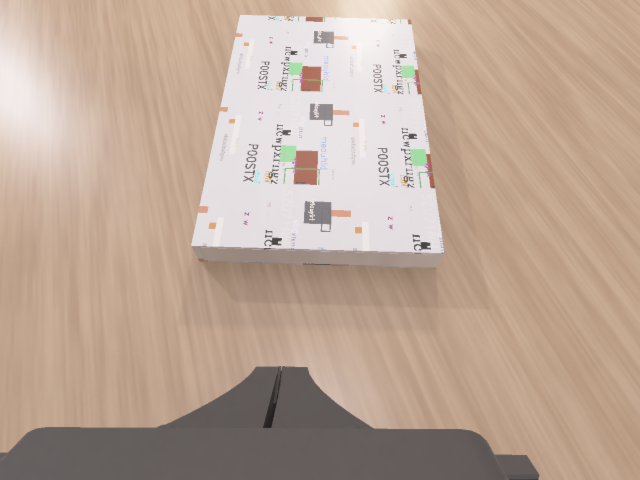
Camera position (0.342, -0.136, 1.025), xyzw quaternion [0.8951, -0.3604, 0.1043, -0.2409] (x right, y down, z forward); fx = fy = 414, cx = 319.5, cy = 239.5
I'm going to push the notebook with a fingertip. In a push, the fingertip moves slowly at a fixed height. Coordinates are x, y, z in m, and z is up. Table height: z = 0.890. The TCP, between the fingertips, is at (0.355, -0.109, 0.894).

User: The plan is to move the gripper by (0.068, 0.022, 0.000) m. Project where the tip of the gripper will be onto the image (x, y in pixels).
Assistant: (375, 206)

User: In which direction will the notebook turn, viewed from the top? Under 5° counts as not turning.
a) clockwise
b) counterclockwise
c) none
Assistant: b
